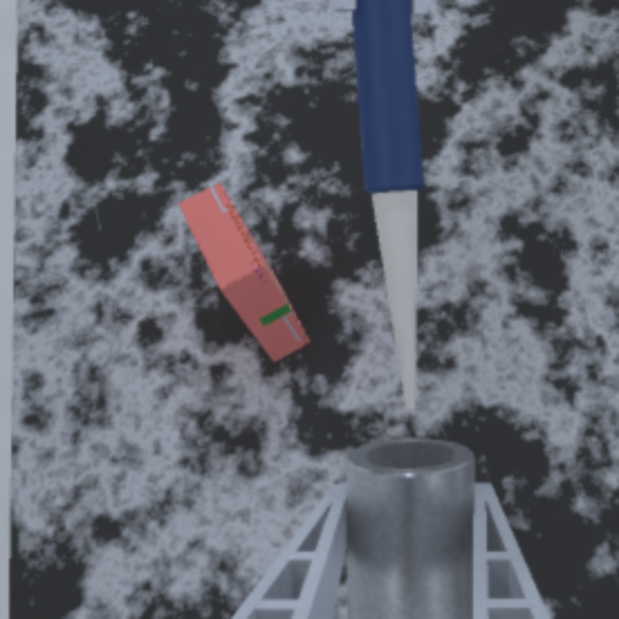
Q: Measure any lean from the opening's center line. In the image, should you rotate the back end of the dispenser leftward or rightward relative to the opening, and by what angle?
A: Rightward, 4°

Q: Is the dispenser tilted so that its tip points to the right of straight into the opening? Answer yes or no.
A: yes

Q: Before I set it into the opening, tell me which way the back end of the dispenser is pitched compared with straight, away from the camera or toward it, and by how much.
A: Away from the camera by 3°

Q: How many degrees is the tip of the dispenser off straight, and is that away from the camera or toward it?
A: 3°, toward the camera

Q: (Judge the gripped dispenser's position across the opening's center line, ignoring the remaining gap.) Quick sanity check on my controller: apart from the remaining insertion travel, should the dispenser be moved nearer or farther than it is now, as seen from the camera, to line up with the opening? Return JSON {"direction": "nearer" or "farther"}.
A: {"direction": "nearer"}

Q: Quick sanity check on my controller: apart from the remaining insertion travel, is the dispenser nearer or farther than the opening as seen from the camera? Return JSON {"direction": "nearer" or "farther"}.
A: {"direction": "farther"}

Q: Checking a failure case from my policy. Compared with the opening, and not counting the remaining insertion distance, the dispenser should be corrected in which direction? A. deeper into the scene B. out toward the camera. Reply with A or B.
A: B
